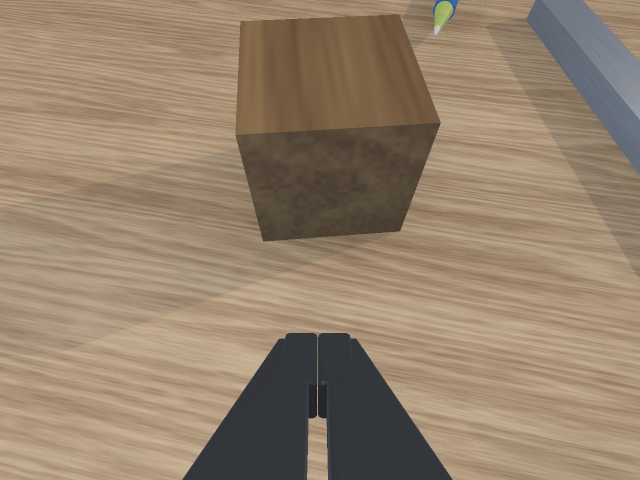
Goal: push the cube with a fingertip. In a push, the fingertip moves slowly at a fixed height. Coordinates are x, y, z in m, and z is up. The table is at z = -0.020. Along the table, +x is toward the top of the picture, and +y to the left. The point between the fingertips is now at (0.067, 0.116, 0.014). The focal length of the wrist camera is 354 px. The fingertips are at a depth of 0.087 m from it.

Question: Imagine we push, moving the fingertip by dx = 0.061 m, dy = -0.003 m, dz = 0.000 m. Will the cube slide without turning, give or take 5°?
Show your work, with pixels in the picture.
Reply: The push goes from (317, 348) to (327, 163).
In the picture, it goes mostly up.
The center of mass is at (326, 135). Projected to the push's height, it's at (327, 122).
The push's line passes through the center of mass.
Pushing up, through the center of mass, slides it with almost no turn.
Answer: Yes
